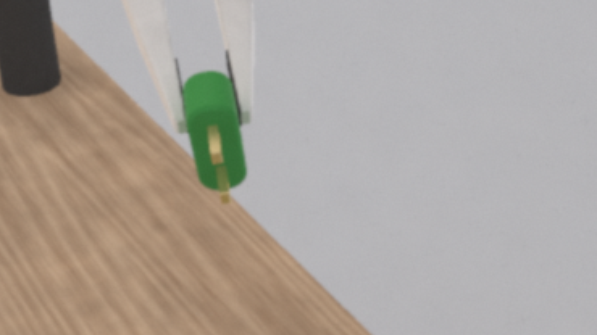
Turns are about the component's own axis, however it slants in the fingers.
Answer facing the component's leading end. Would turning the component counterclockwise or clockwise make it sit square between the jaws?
clockwise

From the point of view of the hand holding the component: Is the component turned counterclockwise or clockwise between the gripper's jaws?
clockwise
